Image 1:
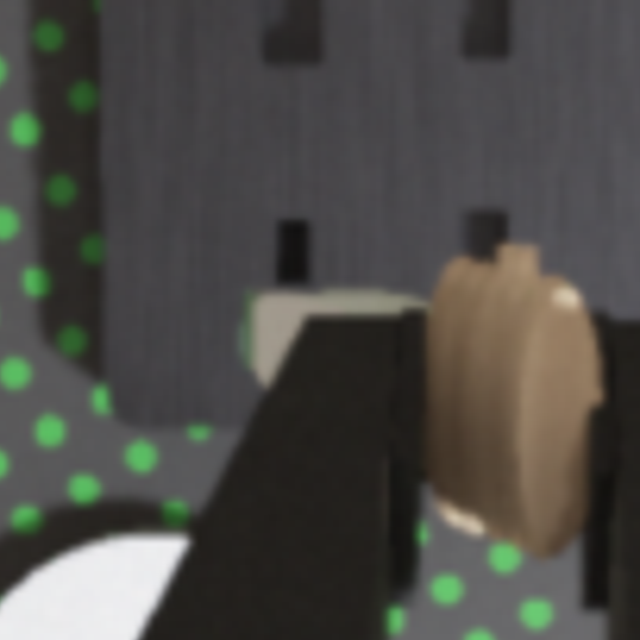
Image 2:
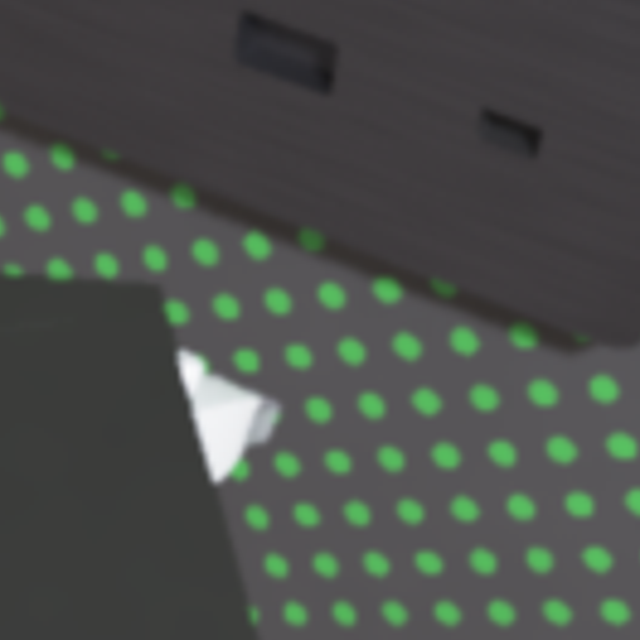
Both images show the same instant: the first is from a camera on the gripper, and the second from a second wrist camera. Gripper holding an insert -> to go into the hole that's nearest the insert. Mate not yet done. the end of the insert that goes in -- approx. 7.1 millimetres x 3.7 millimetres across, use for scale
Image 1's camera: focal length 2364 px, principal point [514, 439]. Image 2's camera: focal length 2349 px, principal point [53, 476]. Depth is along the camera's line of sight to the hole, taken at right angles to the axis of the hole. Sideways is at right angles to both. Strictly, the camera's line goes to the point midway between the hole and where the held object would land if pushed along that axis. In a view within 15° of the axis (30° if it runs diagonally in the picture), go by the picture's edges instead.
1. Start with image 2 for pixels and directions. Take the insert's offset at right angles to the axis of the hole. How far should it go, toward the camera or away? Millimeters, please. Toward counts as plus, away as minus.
-3 mm
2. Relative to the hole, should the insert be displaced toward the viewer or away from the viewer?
Away from the viewer
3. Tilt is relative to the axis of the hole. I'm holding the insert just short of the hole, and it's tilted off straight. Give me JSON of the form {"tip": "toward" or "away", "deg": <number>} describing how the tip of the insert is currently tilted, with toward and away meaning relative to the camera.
{"tip": "away", "deg": 25}
